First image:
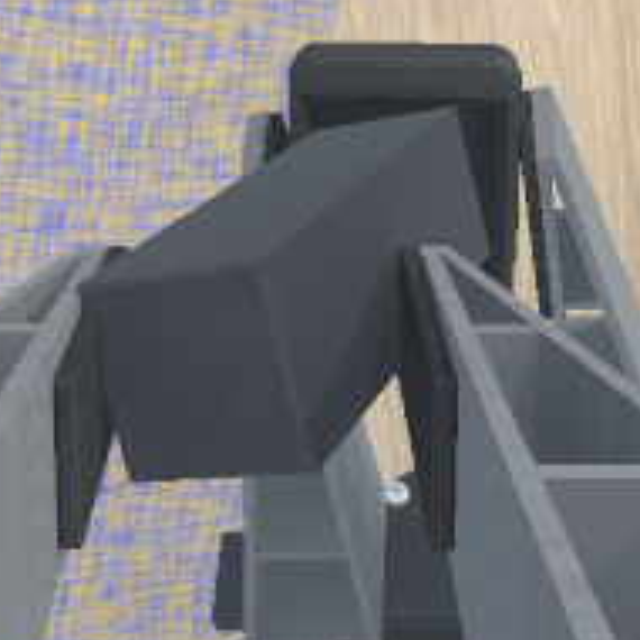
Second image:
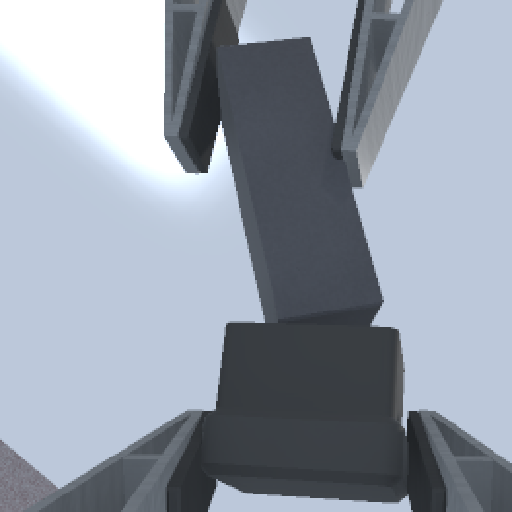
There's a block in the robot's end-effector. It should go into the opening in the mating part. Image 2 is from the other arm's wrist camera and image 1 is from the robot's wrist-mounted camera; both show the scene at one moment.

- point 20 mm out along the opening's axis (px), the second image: [329, 242]
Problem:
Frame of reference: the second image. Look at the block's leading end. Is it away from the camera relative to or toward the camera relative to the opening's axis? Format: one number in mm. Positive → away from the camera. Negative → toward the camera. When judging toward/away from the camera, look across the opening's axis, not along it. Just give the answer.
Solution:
2.1
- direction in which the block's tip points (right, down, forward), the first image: [0.40, -0.20, 0.90]
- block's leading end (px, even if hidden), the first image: [402, 190]
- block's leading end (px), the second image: [325, 331]
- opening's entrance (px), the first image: [401, 198]
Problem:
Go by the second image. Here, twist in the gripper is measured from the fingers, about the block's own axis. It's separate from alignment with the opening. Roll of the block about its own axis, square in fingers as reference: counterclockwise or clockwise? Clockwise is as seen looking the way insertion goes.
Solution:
counterclockwise
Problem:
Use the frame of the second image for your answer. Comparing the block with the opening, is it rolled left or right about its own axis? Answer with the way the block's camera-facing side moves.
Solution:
right
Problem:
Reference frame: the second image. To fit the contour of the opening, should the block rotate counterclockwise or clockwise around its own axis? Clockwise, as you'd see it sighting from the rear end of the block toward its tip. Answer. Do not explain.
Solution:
clockwise
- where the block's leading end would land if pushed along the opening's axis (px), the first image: [403, 181]
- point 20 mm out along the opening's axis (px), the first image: [398, 250]
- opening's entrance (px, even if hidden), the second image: [321, 349]
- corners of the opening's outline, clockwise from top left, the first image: [309, 105], [497, 109], [492, 289], [308, 282]
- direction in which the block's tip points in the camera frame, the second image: [0.22, 0.92, -0.33]
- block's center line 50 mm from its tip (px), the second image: [268, 97]
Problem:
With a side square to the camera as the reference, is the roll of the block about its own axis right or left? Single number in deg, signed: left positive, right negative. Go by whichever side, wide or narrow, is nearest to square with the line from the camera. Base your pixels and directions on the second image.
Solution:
-12
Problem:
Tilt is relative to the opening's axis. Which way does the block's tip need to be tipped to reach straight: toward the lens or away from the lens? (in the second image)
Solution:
Away from the lens, by 2°.
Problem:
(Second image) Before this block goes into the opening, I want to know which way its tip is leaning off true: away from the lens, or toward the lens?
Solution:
Toward the lens
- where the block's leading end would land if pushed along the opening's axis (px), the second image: [323, 352]
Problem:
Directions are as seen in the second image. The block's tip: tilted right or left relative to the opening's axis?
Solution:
right
